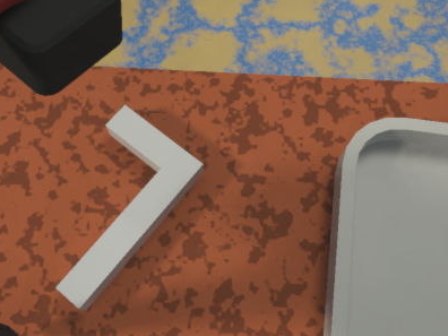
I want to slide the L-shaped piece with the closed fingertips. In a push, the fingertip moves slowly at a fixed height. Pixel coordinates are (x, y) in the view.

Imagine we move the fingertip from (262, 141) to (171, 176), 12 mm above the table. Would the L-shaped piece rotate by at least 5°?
No
